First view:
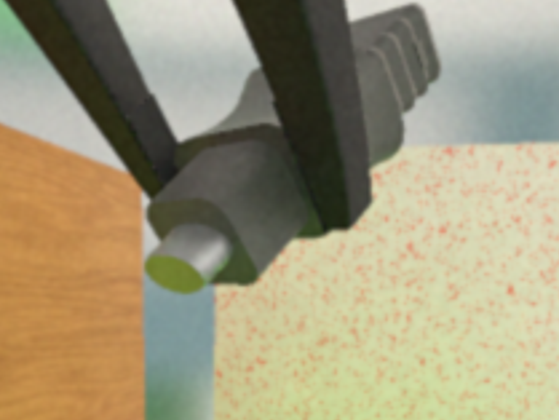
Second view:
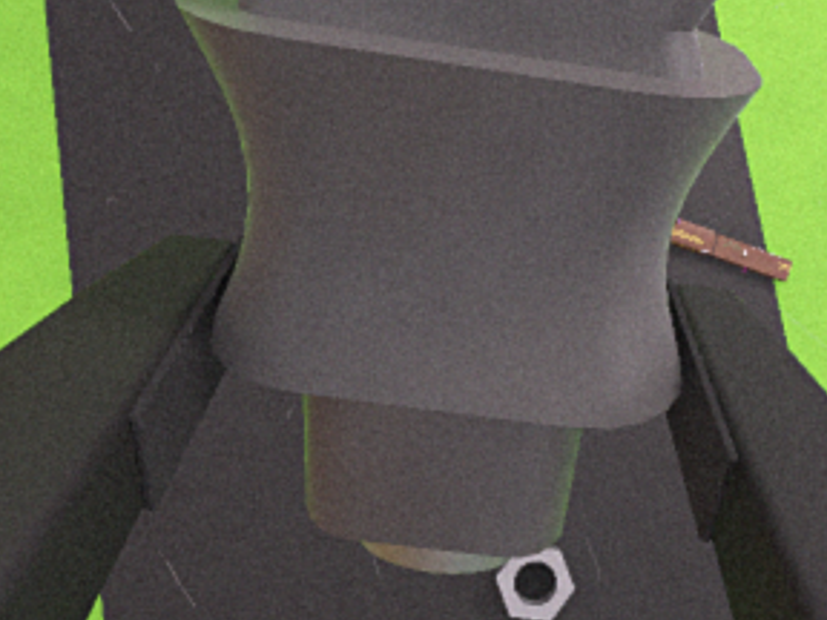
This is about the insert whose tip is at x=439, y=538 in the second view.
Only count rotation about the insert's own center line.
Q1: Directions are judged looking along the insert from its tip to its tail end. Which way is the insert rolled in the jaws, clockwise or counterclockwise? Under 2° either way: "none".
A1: counterclockwise

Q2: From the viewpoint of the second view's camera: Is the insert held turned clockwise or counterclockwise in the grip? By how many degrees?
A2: 4.9° clockwise
